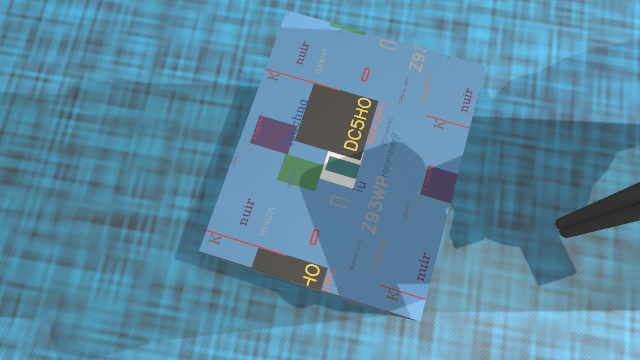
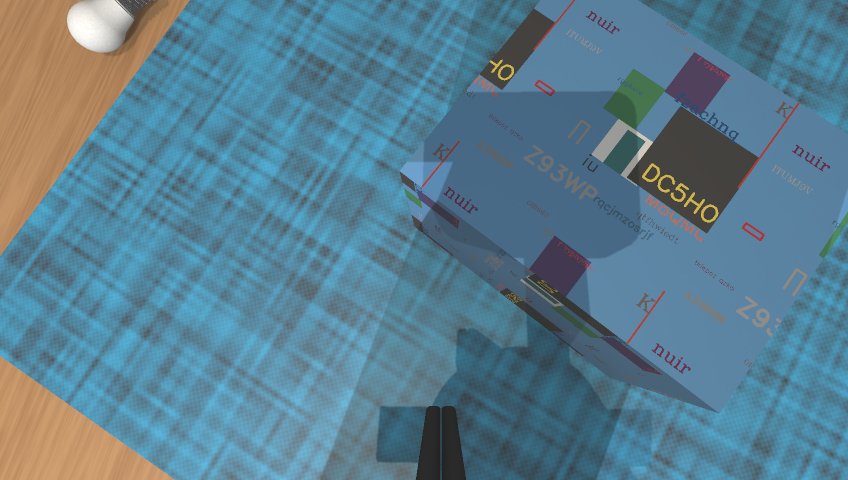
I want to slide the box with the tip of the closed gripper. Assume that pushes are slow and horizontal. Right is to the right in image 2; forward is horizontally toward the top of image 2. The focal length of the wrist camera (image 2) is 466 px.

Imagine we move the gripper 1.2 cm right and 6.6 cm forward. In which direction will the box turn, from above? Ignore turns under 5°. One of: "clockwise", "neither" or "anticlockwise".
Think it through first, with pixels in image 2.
The push goes from [440, 423] to [479, 190].
In image 2, it goes mostly up.
The center of mass is at [594, 201]. Projected to the push's height, it's at [627, 175].
The push's line passes left of the center of mass.
Pushing up, left of the center of mass, turns it clockwise.
Answer: clockwise

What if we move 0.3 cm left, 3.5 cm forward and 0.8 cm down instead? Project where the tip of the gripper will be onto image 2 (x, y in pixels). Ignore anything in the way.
[431, 297]
